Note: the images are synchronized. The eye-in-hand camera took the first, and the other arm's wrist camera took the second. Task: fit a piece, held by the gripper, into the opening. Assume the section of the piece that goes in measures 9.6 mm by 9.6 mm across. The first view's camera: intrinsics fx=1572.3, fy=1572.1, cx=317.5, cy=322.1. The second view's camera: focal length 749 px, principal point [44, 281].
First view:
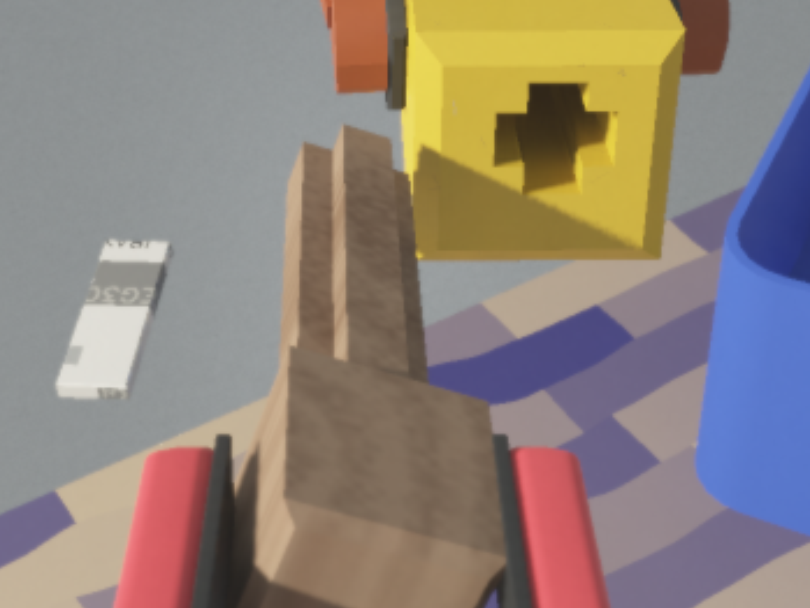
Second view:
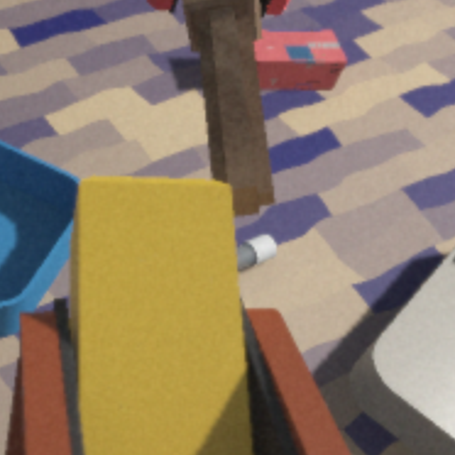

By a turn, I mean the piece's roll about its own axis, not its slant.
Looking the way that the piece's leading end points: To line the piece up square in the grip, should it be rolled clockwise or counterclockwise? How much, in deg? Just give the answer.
counterclockwise, 20°

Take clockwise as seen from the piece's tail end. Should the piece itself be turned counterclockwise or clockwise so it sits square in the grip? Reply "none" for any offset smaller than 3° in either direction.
counterclockwise
